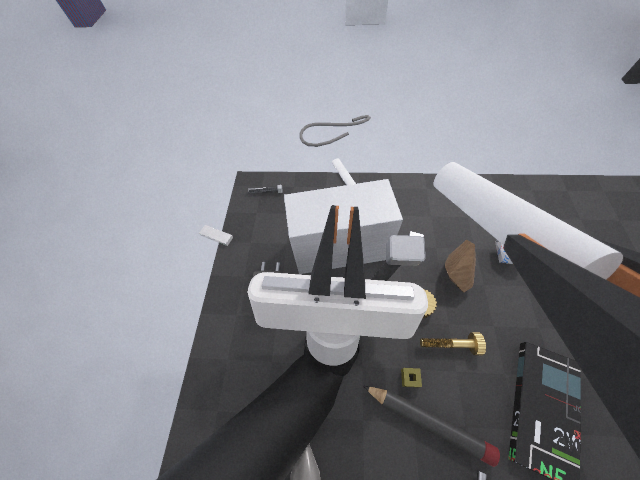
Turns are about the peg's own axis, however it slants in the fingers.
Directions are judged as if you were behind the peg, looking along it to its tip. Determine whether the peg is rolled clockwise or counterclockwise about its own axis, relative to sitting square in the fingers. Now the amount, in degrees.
clockwise, 31.7°
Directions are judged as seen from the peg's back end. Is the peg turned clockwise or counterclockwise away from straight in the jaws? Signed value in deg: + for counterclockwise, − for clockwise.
-31.7
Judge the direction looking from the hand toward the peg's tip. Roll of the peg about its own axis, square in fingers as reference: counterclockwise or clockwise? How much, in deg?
clockwise, 31.7°
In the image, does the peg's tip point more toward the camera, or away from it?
away
